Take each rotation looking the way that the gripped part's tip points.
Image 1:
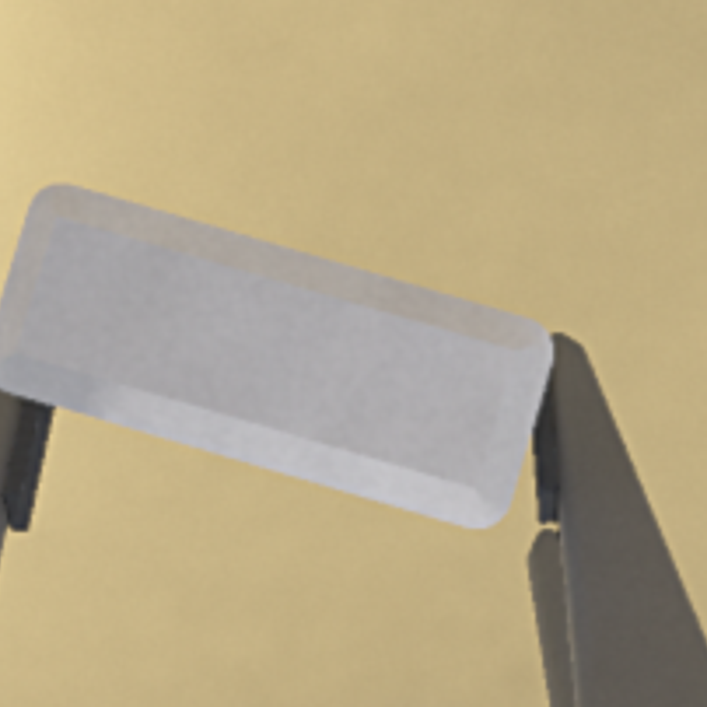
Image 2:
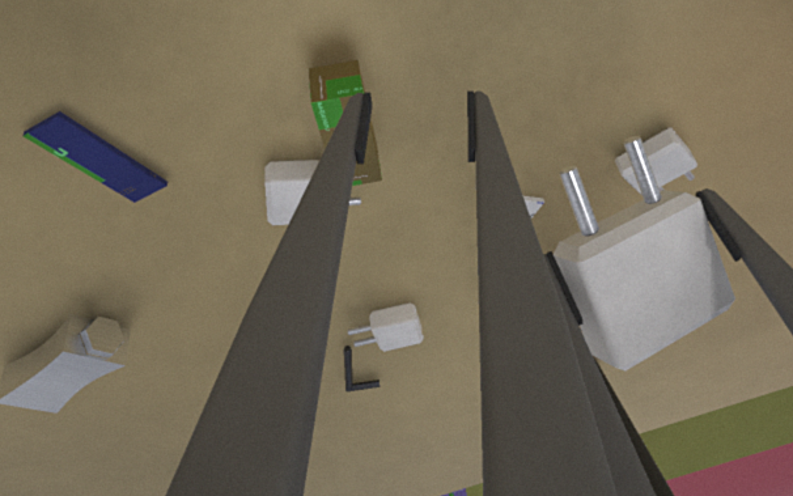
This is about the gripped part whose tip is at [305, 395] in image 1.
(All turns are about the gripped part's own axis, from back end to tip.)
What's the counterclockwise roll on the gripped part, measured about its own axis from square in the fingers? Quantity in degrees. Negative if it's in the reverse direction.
-17.2
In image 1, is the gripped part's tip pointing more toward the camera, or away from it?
Away
